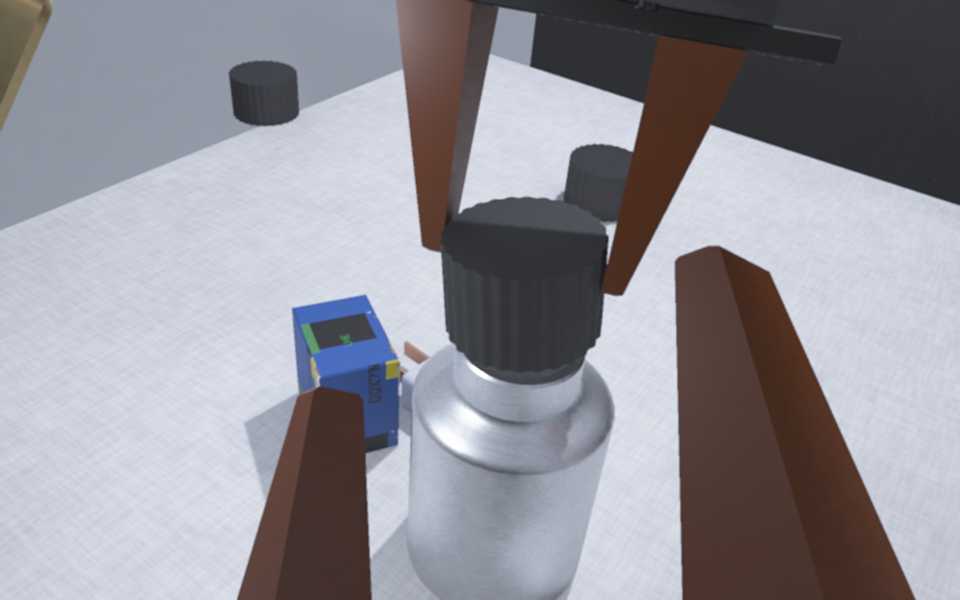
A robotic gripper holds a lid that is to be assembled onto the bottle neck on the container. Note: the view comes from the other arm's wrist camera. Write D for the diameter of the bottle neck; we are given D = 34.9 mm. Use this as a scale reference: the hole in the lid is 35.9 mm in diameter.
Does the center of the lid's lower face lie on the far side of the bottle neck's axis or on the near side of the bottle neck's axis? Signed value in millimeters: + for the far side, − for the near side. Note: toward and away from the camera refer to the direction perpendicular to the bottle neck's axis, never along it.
1.0

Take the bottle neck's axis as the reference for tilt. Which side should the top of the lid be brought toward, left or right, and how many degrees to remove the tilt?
Right, 6°

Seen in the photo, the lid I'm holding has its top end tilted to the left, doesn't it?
Yes

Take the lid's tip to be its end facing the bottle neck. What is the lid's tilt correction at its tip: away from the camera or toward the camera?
The tip needs 2° away from the camera.

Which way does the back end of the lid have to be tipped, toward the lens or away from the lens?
Toward the lens
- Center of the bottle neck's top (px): [521, 342]
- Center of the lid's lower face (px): [523, 322]
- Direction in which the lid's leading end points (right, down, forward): [0.02, 0.82, 0.57]
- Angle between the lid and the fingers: 18°
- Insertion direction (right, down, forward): [-0.08, 0.80, 0.60]
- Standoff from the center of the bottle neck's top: 5.9 mm
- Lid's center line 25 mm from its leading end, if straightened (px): [534, 243]
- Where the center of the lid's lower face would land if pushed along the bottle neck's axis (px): [520, 339]
